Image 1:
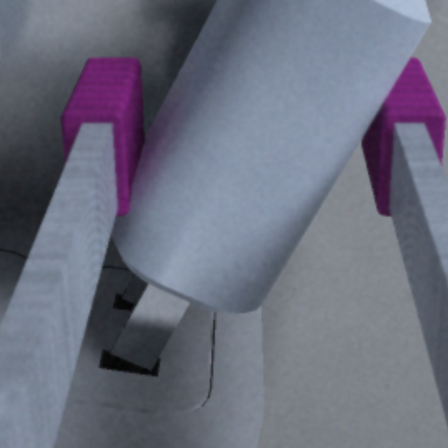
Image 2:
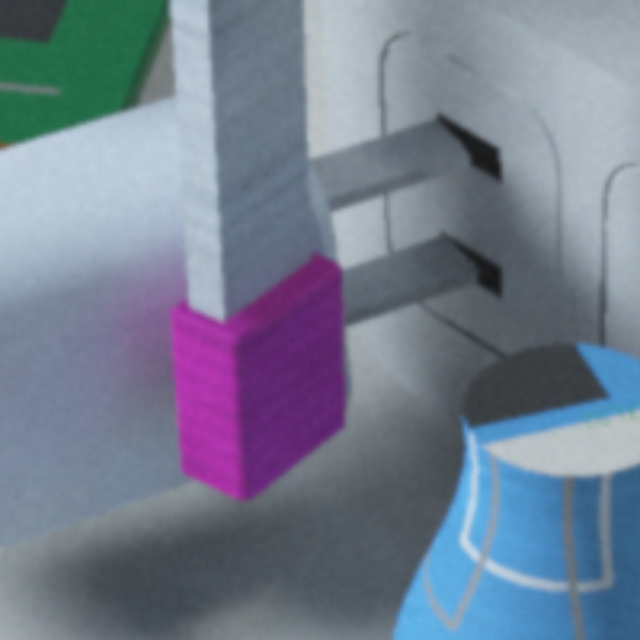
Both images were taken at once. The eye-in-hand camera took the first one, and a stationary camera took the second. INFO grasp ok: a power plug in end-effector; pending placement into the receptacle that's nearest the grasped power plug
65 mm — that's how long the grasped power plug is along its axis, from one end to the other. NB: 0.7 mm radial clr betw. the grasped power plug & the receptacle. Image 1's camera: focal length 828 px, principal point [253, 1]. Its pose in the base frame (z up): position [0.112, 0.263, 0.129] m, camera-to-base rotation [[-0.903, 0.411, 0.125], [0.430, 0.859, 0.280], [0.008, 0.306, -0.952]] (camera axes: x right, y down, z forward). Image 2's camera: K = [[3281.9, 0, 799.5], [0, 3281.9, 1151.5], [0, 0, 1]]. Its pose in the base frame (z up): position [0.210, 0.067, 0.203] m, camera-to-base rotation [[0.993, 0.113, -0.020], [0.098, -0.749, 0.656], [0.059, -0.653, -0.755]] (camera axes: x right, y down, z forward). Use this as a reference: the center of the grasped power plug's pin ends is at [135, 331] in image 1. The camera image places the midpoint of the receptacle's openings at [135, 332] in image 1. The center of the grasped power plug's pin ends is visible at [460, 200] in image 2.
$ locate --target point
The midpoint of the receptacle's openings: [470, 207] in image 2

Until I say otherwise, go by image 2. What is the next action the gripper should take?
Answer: Swing the power plug's tail end 9° down in the image and 15° closer to the camera, pivoting on its leading end. Move the power plug 1.0 mm down in the image and 1.0 mm farther from the camera. Then guide it straight in.
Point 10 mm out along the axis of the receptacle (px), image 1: [145, 276]
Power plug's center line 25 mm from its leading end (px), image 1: [212, 194]
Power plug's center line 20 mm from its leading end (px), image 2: [265, 265]
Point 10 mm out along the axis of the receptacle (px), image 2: [392, 249]
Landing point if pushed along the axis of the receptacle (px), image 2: [470, 194]
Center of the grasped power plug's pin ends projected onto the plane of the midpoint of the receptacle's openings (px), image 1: [134, 338]
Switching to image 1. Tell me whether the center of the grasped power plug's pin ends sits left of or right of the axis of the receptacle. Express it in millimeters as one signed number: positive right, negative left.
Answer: -0.1
